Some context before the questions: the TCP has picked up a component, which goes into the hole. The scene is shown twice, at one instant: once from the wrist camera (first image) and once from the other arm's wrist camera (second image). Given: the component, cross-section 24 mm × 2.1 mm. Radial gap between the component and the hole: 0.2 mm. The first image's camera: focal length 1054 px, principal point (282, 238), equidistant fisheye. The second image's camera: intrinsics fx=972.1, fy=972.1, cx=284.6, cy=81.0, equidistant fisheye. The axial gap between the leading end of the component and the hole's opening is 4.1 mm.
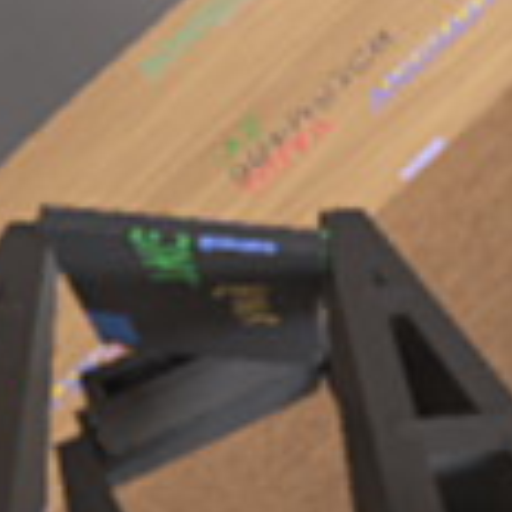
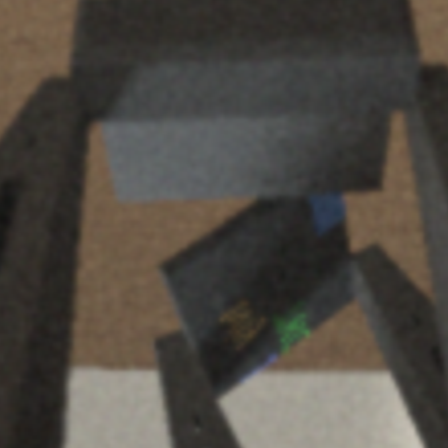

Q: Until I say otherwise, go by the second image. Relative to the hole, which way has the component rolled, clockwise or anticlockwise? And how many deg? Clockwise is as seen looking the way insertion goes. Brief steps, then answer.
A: Across its leading end, its midline runs from (160, 271) to (334, 153)
Matched to the hole, that would run from (144, 222) to (358, 199)
So it's rolled about 34° clockwise
Answer: 34° clockwise
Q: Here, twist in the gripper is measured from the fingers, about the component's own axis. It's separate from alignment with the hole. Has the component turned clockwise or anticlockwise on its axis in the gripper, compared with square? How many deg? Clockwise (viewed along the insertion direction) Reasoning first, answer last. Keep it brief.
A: Across its leading end, its midline runs from (160, 271) to (334, 153)
Square in the fingers, that would run from (151, 258) to (345, 165)
So it's rolled about 10° clockwise
Answer: 10° clockwise
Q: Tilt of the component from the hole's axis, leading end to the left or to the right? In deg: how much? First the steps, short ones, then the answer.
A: Leading end at (250, 211)
30 mm back along its center line: (282, 338)
If it were straight, that would be at (255, 334)
The difference has a component of 27.0 px to the right
At about 7.39 px/mm, that's 27.0 / 7.39 = 3.7 mm
Its tail end leans asin(3.7 / 30) = 7° that way, so its leading end points to the left
Answer: 7° left
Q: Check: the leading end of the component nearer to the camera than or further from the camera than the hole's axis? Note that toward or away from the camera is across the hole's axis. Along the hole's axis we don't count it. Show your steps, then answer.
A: The second image: leading end at (250, 211), hole at (249, 173)
The first image: leading end at (209, 348), hole at (200, 346)
Let g be the gap along the axis, d the offset away from the second image's camera, and s the offset to the right in the second image
s ≈ 0.0 mm
In the second image it looks 4.2 mm out along the axis: 0.59 g - 0.8 d = 4.2
In the first image it looks -0.2 mm out along the axis: 0.39 g + 0.82 d - 0.42 s = -0.2
Solving: g = 4.1 mm, d = -2.2 mm
Answer: nearer
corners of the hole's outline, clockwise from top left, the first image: (98, 381), (289, 295), (299, 312), (107, 399)
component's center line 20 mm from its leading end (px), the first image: (191, 281)
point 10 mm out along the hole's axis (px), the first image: (201, 309)
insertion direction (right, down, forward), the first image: [-0.07, 0.48, 0.87]
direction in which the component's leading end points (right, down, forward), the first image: [0.02, 0.41, 0.91]
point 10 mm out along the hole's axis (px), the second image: (250, 224)
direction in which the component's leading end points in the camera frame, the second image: [-0.12, -0.68, -0.72]
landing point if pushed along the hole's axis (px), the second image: (249, 189)
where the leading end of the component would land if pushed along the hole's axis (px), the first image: (209, 362)
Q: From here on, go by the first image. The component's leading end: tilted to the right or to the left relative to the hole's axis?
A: right
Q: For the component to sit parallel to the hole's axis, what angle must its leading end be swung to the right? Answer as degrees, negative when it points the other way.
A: -5
